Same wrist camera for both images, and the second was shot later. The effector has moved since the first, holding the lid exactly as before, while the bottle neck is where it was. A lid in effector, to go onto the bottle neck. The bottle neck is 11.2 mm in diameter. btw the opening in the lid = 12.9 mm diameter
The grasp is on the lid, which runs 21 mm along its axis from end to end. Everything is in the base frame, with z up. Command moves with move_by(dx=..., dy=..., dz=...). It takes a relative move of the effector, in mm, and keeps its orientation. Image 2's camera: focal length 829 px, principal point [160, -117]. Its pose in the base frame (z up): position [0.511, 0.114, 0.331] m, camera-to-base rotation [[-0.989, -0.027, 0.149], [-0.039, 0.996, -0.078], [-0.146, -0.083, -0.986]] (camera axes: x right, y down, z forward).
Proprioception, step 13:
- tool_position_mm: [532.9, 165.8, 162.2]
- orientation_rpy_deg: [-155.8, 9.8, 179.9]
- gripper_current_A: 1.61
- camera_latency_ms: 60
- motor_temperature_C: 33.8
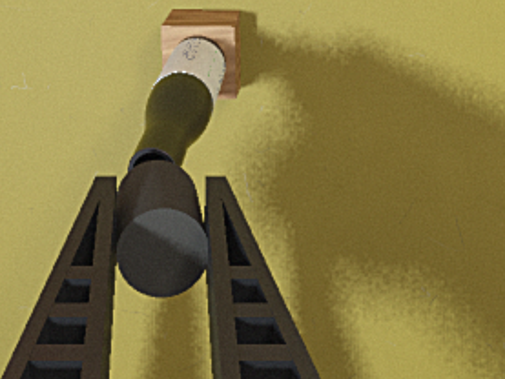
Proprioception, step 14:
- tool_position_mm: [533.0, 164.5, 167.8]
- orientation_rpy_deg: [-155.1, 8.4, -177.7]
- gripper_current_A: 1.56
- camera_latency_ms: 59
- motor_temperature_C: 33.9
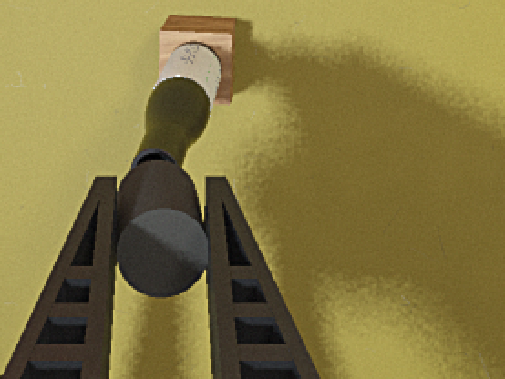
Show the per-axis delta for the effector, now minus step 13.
[0.1, -1.3, 5.6]

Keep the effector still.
move_by(dx=0.0, dy=0.0, dz=0.0)
